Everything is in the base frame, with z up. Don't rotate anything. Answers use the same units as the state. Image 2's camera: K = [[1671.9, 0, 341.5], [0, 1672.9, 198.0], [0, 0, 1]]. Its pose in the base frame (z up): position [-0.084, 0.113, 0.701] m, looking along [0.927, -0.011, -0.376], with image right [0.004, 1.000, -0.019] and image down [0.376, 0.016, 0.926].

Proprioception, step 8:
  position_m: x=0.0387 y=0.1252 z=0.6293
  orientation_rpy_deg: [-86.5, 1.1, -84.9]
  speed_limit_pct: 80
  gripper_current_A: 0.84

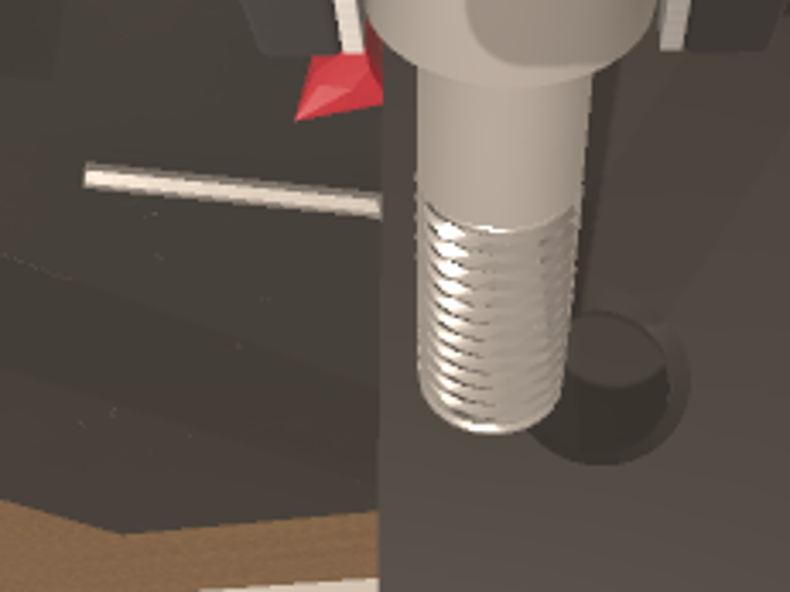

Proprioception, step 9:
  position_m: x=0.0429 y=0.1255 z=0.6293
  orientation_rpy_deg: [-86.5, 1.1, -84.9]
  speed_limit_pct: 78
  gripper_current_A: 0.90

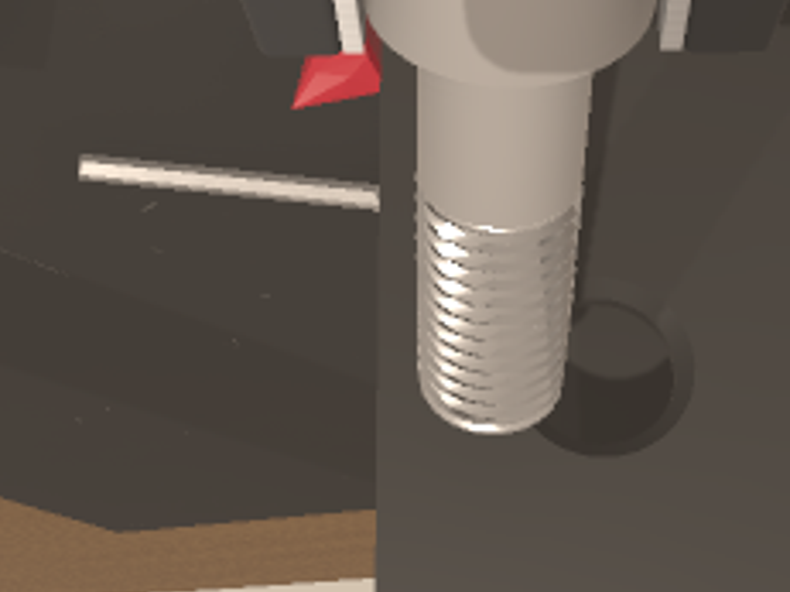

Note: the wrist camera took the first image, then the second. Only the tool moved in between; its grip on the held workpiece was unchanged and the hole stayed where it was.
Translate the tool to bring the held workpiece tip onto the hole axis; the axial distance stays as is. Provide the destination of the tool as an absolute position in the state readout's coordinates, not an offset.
x=0.0420 y=0.1382 z=0.6241
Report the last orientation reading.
[-86.5, 1.1, -84.9]
